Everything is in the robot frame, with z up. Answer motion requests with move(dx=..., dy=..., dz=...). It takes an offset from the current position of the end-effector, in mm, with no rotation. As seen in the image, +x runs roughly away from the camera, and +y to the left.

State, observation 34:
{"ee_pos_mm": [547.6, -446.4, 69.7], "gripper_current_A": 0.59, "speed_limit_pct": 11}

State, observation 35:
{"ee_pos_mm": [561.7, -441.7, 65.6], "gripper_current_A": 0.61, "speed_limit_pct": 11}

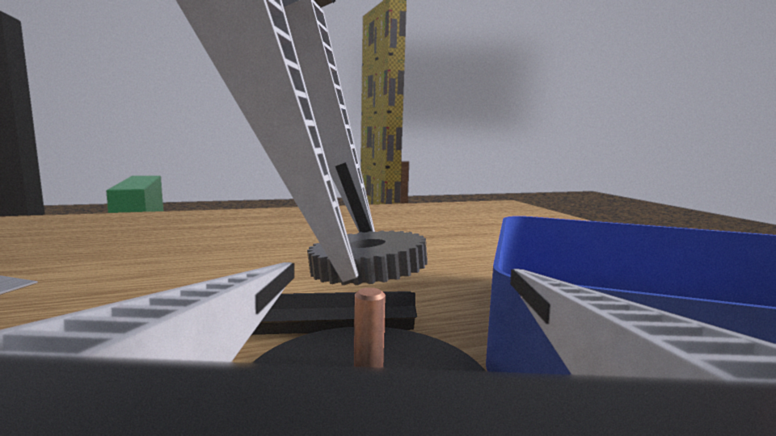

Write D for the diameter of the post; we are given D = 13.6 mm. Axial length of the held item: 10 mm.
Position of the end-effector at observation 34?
[547.6, -446.4, 69.7]
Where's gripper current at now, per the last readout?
0.61 A
